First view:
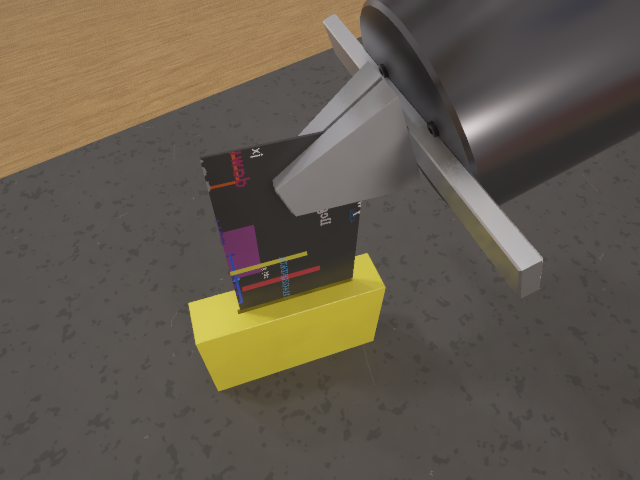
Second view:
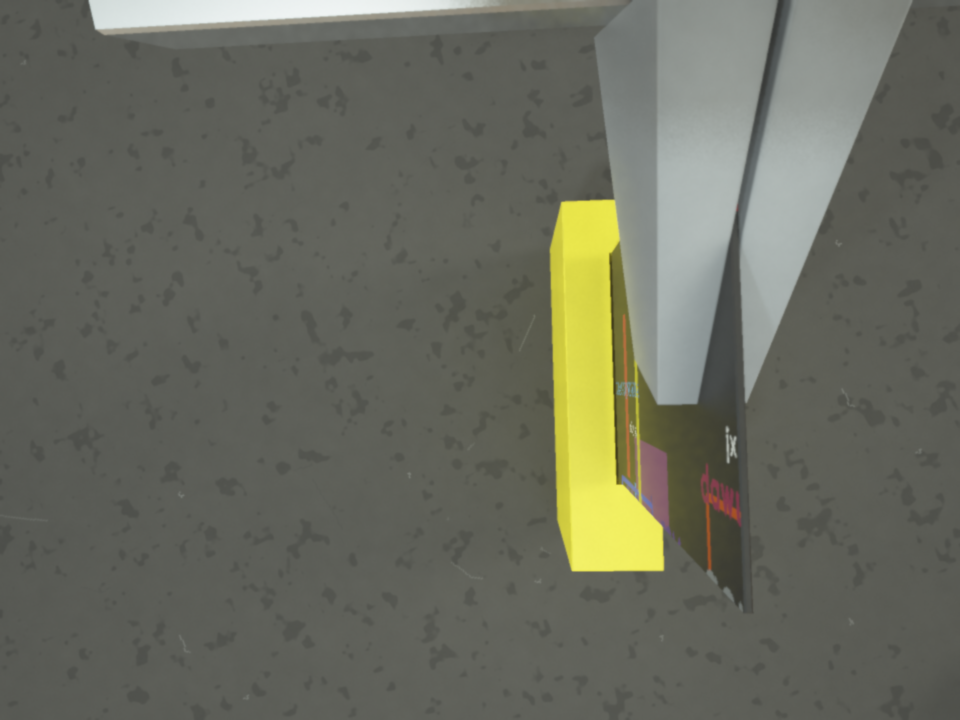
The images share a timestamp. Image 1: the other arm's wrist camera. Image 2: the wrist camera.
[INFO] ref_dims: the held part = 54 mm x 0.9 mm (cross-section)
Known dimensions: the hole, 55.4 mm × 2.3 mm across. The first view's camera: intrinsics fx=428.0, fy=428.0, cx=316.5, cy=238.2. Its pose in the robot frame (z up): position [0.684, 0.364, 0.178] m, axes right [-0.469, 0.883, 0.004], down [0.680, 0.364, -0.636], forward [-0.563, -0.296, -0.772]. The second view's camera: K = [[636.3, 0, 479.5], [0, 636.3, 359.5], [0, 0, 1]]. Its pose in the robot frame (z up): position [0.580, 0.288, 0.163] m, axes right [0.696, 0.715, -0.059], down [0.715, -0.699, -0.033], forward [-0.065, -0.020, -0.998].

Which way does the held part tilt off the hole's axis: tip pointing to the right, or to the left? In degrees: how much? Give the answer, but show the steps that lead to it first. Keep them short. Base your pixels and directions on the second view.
Tip at (617, 365)
50 mm back along its center line: (662, 358)
If it were straight, that would be at (666, 358)
The difference has a component of 3.4 px to the left
At about 6.42 px/mm, that's 3.4 / 6.42 = 0.5 mm
Its tail end leans asin(0.5 / 50) = 1° that way, so its tip points to the right
Answer: 1° right
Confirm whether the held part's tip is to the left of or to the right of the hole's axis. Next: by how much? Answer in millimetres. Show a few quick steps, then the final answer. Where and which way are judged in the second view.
Tip at (617, 365), hole at (617, 367)
Gap along the axis ≈ 1.0 mm
Pushed straight in, it lands at (616, 365)
Its miss has a component of 1.0 px to the left
Scale that way ≈ 4.25 px/mm
Offset = 1.0 / 4.25 = 0.2 mm
Answer: 0.2 mm left
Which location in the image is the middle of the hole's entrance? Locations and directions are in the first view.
(296, 294)
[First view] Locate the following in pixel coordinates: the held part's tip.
(297, 292)
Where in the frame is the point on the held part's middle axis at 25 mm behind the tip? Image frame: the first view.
(295, 259)
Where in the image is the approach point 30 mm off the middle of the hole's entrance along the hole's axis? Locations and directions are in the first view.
(294, 255)
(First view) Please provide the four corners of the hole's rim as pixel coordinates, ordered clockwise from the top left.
(237, 309), (351, 276), (353, 280), (238, 314)
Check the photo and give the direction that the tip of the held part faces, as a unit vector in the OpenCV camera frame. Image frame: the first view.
[0.00, 0.64, 0.77]
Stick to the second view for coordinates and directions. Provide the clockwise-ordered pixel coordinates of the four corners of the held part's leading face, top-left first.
(611, 258), (615, 258), (622, 474), (618, 474)
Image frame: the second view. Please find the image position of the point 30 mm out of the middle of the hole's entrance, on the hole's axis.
(641, 364)
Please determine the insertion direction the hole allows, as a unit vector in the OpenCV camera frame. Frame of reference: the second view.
[0.06, 0.03, 1.00]
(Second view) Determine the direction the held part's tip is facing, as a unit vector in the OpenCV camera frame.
[0.07, 0.03, 1.00]
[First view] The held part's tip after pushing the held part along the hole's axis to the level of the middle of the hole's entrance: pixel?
(297, 294)
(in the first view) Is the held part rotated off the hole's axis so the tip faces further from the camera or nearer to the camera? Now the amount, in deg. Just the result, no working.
1° nearer
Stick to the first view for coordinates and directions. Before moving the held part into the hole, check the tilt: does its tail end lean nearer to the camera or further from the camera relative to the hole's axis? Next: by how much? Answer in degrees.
1° further
